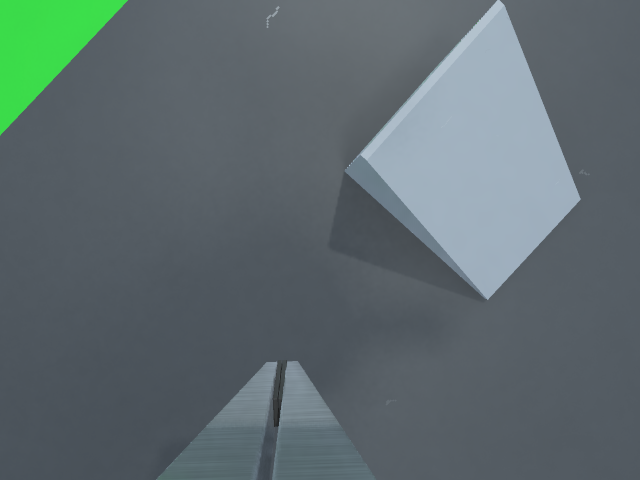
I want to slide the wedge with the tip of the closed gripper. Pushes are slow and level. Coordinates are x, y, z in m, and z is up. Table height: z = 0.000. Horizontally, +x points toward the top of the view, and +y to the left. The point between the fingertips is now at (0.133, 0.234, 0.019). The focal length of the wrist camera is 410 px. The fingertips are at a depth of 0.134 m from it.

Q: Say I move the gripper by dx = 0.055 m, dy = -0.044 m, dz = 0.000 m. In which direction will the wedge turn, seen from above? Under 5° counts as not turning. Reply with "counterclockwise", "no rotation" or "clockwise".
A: no rotation
